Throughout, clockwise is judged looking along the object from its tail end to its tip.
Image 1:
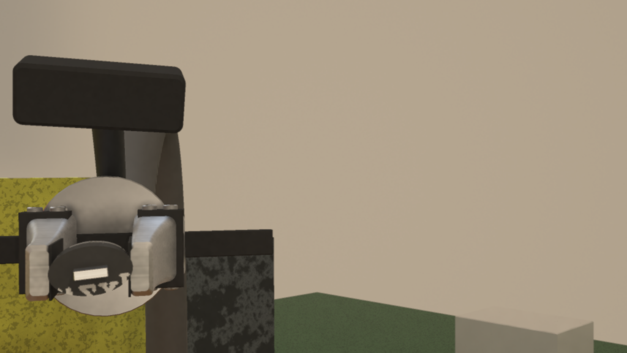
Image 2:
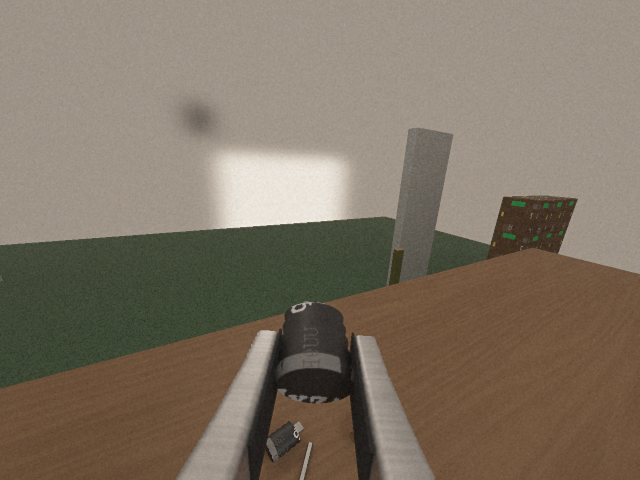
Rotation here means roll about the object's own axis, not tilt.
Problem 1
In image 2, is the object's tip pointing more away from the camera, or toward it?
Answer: Away

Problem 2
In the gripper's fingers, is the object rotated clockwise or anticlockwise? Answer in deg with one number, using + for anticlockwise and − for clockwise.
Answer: -5

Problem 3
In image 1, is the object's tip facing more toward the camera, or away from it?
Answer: Toward
